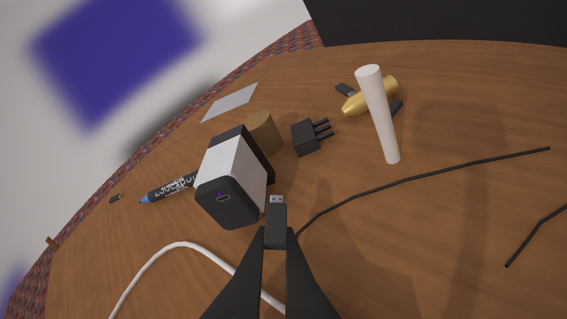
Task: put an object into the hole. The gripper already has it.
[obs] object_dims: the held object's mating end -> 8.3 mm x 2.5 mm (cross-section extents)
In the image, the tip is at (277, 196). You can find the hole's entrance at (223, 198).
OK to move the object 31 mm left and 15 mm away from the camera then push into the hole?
Not yet. Twist the object 29° counterclockwise, as seen from its rear end. Then make that move, and guide it straight in.
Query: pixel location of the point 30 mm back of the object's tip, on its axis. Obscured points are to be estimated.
(275, 240)
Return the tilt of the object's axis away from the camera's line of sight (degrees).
46°
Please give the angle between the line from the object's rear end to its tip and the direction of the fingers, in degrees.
0°
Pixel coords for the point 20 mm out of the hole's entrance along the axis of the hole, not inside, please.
(217, 223)
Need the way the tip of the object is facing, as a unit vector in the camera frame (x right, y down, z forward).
[0.01, -0.60, 0.80]
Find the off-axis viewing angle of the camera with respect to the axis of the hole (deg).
48°
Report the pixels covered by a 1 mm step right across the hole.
1.6
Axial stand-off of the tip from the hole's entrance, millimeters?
5 mm
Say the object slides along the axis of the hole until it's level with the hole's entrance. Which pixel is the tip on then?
(277, 189)
